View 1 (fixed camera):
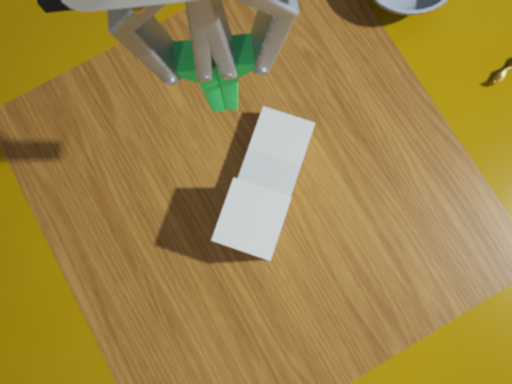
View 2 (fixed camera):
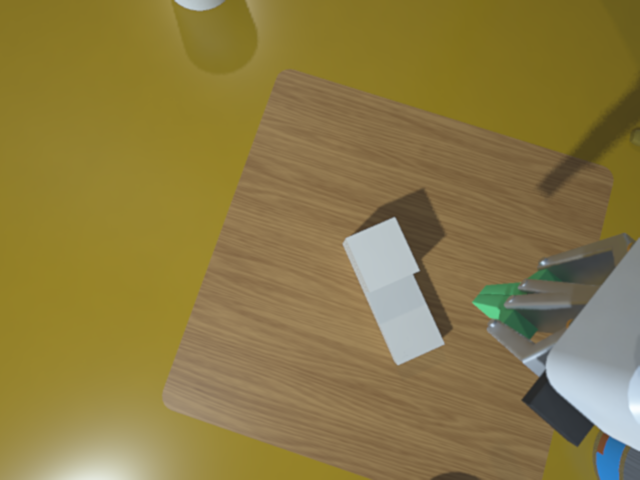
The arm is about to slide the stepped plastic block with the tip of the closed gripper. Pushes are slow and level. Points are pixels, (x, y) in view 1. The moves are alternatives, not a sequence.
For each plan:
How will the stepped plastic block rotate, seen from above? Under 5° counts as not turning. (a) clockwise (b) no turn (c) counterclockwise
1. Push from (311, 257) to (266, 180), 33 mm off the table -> c
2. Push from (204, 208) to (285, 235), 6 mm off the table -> c
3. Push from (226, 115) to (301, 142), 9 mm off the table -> a
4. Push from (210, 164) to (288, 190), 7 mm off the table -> a
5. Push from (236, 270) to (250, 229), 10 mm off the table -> b
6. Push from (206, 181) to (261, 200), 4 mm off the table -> b
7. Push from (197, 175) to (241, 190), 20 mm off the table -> b
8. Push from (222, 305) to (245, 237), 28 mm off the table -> b
